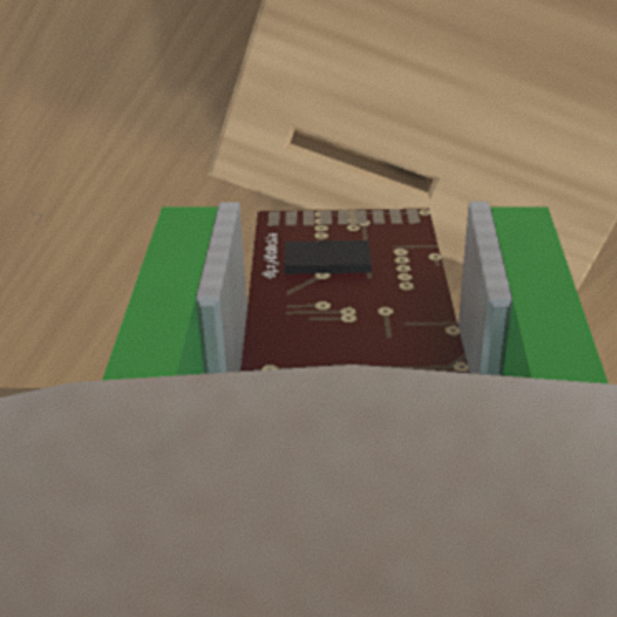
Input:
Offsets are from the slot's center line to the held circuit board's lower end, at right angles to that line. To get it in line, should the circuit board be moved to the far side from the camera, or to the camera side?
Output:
To the far side from the camera, 1.6 mm.
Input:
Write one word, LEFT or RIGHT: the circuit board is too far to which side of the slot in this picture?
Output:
LEFT
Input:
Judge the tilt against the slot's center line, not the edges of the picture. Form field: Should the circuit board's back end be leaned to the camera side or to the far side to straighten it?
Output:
The back end should be leaned 3° to the camera side.
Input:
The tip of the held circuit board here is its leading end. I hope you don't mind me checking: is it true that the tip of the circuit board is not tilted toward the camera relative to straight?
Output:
No
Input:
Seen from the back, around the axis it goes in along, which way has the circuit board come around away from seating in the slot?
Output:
Counterclockwise
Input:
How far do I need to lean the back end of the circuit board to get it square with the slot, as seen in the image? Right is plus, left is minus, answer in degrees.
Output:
-3°
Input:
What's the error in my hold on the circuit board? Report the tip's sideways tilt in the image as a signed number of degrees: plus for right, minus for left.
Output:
-3°
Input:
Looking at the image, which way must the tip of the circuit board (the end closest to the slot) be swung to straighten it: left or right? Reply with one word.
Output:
right
